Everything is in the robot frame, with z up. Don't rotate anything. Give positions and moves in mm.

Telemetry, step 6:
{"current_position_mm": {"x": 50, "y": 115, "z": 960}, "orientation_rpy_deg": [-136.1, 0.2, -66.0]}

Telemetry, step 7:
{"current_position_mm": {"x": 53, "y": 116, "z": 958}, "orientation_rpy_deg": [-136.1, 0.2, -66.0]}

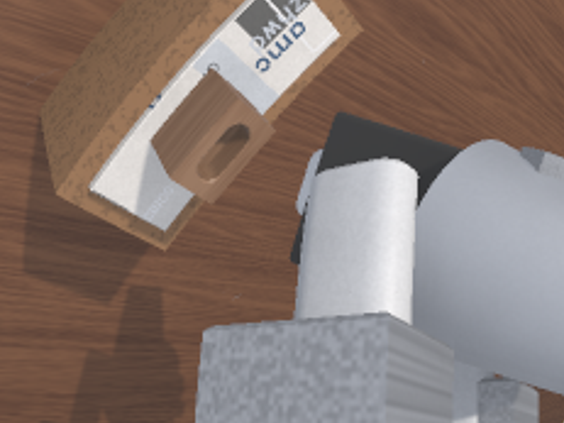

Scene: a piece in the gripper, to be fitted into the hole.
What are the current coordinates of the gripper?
{"x": 53, "y": 116, "z": 958}
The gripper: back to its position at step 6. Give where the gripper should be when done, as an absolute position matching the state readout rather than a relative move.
{"x": 50, "y": 115, "z": 960}
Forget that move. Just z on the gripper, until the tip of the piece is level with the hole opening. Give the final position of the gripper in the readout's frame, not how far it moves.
{"x": 53, "y": 116, "z": 935}
